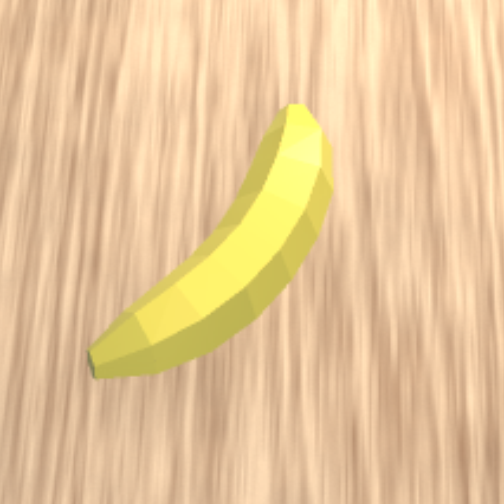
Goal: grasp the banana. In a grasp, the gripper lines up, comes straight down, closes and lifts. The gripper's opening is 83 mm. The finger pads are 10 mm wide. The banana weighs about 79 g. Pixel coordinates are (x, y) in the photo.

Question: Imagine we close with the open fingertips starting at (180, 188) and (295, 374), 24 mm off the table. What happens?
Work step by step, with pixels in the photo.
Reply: Way in: clear.
The fingers overlap it by 6 mm from their tips.
They meet a corner or a slope.
That's too steep for friction to hold.
Answer: It slips out of the fingers as they lift.
